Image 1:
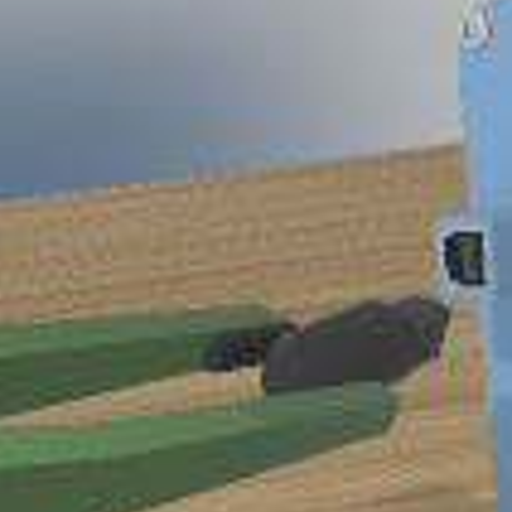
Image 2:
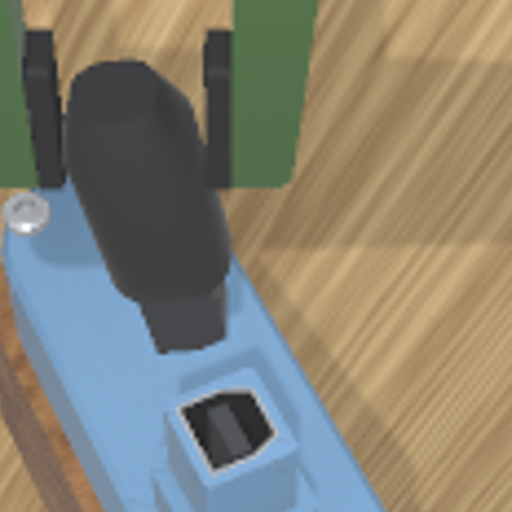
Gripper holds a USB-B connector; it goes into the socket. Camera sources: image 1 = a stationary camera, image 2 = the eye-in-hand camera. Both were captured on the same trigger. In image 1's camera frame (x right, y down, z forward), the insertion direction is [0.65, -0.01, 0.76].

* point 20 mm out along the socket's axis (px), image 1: x=381, y=280
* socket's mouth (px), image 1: x=464, y=258
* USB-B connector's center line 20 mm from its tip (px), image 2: x=155, y=213
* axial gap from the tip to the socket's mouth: 11 mm
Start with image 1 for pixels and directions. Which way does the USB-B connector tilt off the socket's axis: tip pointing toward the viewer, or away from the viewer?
away
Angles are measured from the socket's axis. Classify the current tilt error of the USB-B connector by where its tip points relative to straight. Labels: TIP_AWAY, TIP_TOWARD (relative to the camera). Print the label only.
TIP_AWAY
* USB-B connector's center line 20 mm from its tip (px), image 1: x=356, y=352
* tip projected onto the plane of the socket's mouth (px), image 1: x=470, y=310
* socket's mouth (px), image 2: x=229, y=426
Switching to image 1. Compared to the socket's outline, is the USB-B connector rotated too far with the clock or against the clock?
with
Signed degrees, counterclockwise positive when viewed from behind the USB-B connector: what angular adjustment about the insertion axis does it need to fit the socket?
+25
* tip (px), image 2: x=193, y=319
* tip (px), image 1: x=426, y=322
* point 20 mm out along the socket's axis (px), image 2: x=225, y=325
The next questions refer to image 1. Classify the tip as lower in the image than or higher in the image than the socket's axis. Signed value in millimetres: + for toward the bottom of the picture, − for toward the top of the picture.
8
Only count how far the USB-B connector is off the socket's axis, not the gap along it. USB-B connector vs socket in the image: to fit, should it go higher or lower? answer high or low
high
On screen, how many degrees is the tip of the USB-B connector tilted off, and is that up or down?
4°, up
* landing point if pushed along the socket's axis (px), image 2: x=197, y=371
